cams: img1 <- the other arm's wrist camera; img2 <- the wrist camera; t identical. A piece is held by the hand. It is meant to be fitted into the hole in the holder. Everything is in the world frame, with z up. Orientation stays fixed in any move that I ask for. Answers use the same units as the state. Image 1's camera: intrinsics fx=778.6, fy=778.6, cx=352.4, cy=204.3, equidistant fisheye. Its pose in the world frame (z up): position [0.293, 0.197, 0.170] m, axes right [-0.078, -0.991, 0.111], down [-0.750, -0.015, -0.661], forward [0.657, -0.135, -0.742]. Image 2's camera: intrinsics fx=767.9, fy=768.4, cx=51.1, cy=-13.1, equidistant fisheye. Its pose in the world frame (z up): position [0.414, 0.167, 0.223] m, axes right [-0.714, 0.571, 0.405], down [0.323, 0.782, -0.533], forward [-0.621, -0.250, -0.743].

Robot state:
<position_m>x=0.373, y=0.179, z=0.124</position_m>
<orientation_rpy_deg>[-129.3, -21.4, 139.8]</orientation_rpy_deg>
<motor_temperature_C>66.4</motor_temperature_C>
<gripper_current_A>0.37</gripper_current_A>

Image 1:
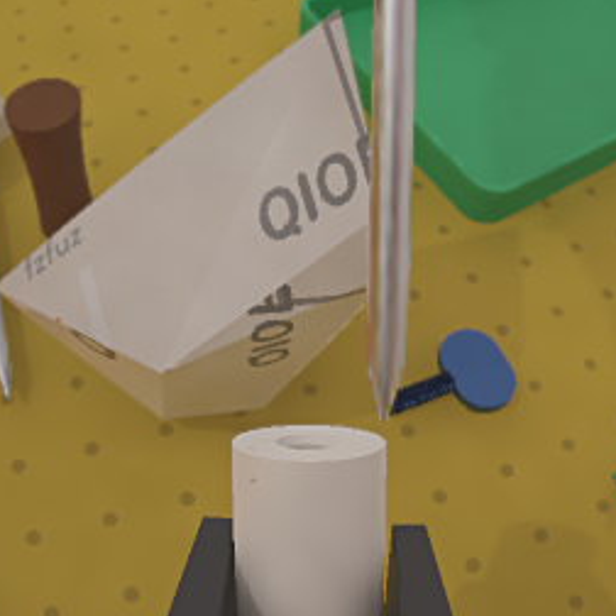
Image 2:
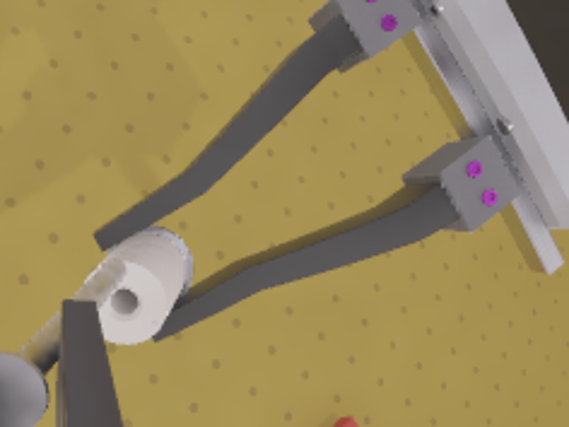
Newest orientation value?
[-129.3, -21.4, 139.8]
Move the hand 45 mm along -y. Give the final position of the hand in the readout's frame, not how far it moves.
x=0.373, y=0.134, z=0.124
